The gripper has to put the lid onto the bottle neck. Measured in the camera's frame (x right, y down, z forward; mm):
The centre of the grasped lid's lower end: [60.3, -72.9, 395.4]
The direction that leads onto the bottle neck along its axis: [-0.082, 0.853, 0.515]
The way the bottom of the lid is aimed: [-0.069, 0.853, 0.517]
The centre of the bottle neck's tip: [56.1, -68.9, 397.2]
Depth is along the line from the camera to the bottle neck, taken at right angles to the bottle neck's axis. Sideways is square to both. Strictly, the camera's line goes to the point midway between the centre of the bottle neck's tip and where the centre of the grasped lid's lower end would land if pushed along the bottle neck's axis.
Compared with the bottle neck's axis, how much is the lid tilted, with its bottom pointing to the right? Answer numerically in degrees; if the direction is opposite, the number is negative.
1
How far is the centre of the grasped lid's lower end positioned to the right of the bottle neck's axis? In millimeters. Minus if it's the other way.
3.7
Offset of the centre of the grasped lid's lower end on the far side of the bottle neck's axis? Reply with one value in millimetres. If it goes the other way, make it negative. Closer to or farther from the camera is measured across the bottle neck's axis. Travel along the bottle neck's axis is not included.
1.2
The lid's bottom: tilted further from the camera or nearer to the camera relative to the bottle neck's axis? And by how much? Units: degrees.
0°
